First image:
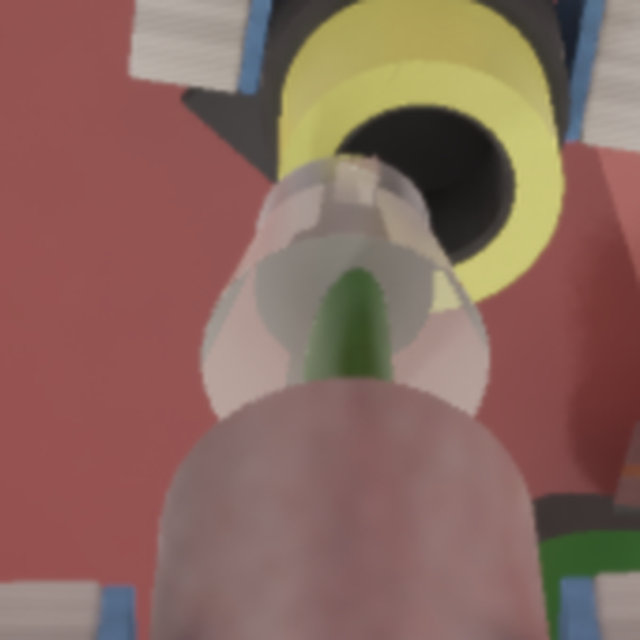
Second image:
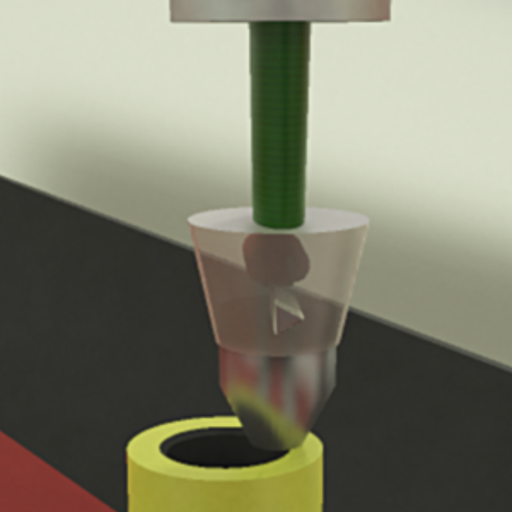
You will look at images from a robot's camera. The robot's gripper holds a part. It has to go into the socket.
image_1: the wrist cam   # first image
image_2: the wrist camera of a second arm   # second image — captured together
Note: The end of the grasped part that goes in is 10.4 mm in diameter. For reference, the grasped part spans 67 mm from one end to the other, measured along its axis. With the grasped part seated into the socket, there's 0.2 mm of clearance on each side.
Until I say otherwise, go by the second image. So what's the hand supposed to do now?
Shift the part 4.7 mm left and 0.8 mm towards the camera. Then guide it straight in.
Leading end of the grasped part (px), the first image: (343, 189)
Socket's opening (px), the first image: (420, 189)
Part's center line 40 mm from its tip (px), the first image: (348, 575)
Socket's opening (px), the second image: (225, 446)
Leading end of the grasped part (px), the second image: (276, 441)
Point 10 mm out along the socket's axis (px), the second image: (224, 339)
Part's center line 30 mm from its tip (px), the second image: (279, 107)
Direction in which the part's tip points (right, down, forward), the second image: [0.00, 0.97, 0.25]
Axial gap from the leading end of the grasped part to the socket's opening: 0.2 mm
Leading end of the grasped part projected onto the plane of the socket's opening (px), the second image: (276, 443)
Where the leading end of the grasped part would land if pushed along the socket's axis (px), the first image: (343, 188)
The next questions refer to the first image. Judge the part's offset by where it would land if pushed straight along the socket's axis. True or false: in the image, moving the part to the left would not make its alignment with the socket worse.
False
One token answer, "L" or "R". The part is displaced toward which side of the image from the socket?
L
